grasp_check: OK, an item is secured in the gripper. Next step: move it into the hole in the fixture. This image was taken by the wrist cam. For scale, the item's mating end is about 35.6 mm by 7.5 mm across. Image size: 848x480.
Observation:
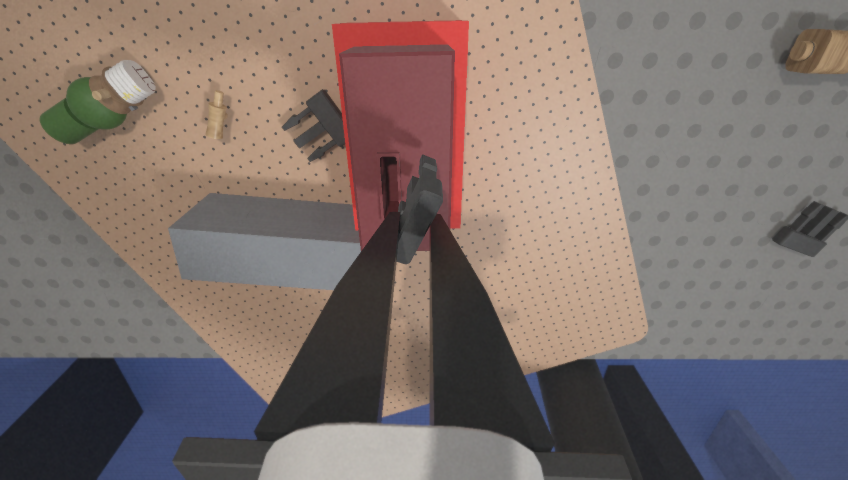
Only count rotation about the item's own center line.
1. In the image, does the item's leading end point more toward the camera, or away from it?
Away
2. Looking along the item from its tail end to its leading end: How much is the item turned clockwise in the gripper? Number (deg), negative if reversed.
20
